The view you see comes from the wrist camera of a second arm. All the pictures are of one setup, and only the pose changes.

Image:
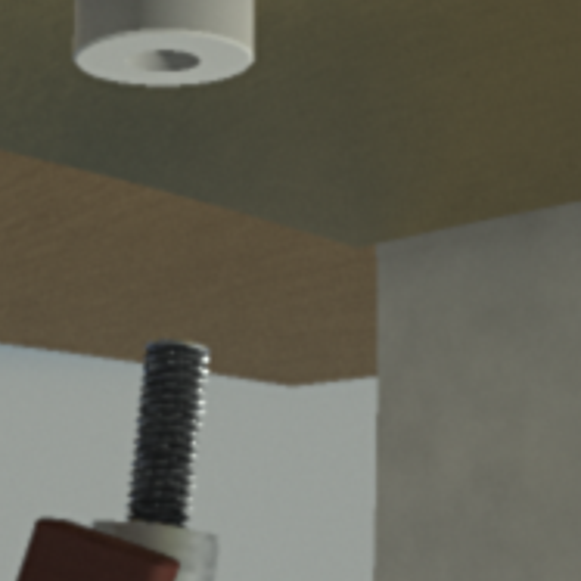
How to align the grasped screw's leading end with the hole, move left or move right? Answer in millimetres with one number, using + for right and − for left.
-2

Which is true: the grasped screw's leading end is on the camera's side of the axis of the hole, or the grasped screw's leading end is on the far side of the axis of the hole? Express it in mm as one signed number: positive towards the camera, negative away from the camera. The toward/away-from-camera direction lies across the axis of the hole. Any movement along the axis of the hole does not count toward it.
-3

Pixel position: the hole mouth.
(163, 61)

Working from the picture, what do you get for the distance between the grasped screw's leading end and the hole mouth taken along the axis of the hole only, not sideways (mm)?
35 mm

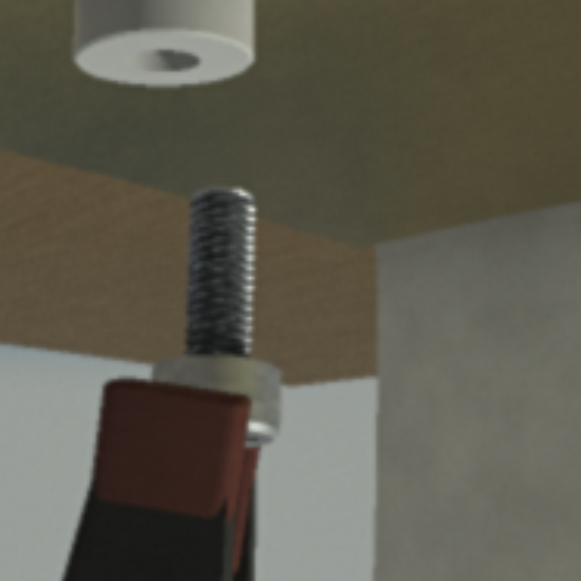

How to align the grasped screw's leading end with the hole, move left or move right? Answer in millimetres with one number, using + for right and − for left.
-7

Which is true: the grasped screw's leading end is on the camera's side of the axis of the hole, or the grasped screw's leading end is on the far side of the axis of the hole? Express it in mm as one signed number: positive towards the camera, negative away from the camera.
-5

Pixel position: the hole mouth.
(163, 61)

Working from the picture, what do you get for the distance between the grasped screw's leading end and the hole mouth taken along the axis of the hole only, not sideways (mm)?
16 mm

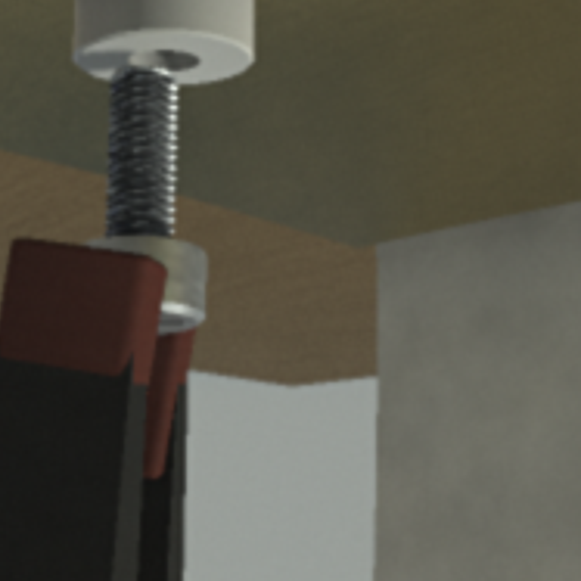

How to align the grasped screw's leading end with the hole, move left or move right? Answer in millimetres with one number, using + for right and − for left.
2

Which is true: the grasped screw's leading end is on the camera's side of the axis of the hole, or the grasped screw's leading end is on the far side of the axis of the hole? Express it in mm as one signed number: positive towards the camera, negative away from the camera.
1

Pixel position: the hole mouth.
(163, 61)

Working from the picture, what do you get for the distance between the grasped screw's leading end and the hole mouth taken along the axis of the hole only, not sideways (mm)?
3 mm

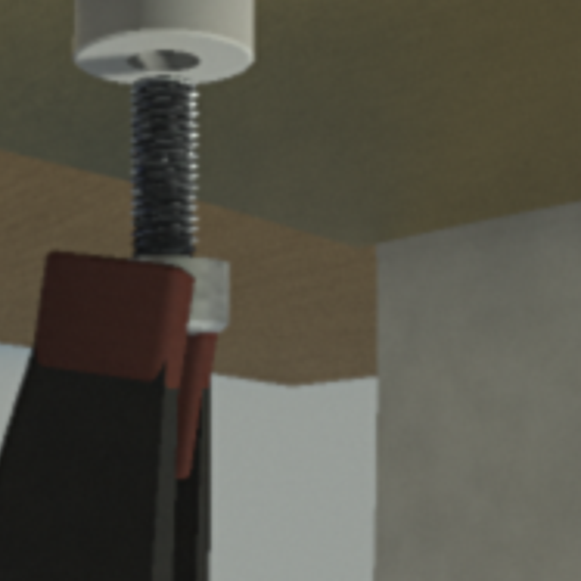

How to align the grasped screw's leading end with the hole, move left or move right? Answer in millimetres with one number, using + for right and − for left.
0

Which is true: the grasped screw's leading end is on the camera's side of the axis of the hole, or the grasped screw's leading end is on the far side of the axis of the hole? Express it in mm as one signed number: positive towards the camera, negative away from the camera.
0

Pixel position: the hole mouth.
(163, 61)

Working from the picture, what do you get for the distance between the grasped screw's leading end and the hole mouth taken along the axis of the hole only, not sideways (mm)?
3 mm

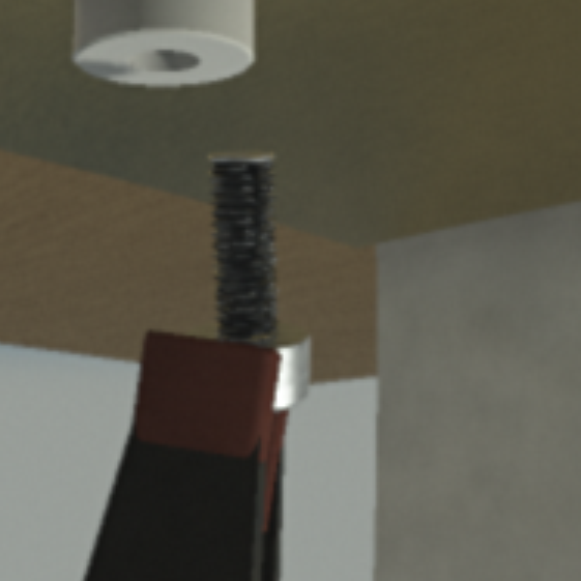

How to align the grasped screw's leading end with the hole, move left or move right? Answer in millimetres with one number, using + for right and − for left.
-9

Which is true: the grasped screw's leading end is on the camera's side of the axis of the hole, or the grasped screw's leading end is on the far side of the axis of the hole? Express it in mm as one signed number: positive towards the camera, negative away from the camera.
2

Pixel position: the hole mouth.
(163, 61)

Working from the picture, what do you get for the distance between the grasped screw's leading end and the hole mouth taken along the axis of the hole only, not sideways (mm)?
12 mm

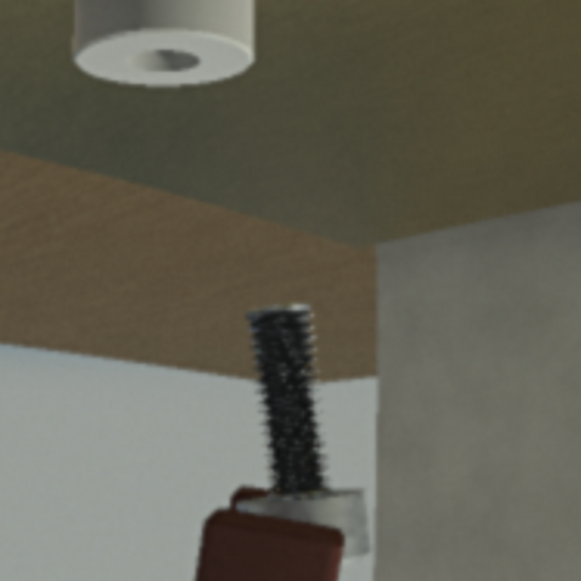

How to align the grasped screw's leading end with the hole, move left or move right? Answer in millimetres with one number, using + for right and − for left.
-13

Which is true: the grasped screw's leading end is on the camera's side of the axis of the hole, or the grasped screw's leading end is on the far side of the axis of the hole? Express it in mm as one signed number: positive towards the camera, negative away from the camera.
0

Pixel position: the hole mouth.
(163, 61)

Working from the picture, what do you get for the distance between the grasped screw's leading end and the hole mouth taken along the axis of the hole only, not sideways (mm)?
30 mm

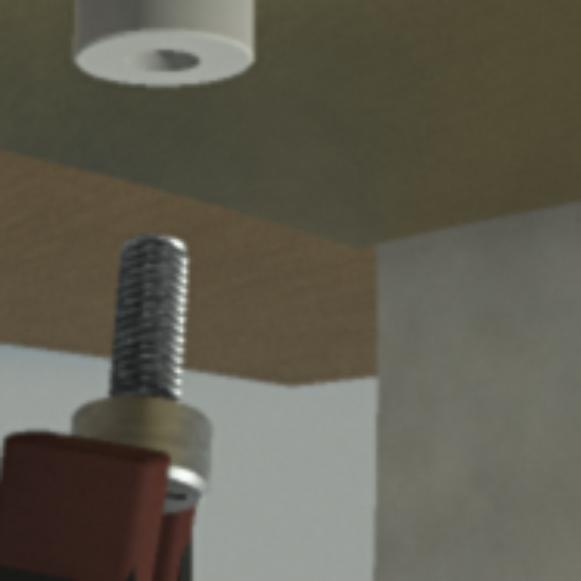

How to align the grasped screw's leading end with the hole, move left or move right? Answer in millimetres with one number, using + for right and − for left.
1

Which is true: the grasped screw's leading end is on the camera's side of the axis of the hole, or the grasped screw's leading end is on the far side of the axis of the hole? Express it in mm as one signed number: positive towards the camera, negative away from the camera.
1

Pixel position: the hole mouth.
(163, 61)

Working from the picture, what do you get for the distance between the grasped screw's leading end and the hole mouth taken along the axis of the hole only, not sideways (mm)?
24 mm

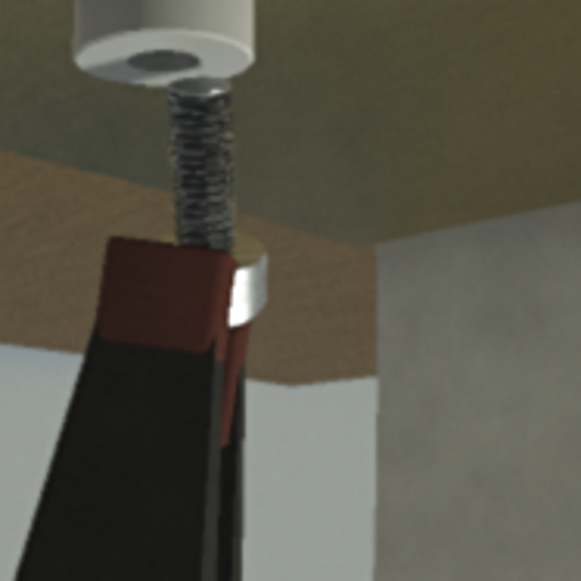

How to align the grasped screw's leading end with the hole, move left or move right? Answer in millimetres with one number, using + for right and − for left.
-4

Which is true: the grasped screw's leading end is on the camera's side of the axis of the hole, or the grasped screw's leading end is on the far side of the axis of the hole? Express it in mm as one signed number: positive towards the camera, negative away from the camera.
0

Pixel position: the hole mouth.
(163, 61)

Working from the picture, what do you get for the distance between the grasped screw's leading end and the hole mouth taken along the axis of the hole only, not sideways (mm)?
3 mm
